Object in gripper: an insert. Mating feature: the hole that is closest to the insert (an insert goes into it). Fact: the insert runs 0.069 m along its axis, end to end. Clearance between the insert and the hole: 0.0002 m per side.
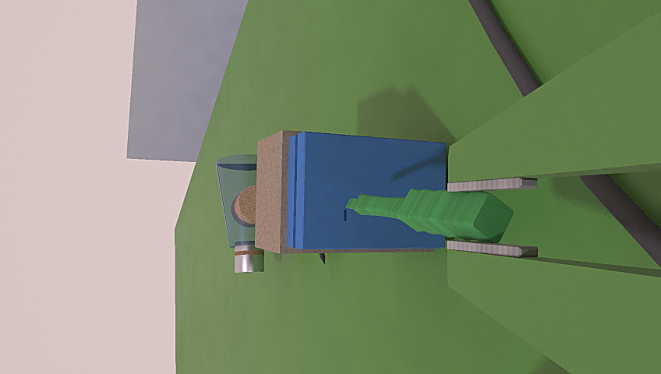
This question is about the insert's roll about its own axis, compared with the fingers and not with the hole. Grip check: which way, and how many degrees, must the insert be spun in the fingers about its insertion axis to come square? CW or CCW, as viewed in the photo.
CCW 31°
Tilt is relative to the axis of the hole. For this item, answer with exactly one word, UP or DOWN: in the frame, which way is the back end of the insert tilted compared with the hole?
DOWN
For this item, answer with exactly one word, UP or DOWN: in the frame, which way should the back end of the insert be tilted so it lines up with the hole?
UP
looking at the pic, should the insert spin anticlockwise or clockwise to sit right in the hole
anticlockwise
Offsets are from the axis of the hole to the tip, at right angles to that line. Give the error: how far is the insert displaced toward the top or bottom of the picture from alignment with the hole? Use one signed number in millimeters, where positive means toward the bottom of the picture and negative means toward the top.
-4.0 mm
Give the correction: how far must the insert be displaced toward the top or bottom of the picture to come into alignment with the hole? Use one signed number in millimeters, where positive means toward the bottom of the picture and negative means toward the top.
+4.0 mm
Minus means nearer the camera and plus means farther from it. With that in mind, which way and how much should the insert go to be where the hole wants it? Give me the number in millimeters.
+4.1 mm
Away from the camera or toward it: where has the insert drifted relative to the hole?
Toward it
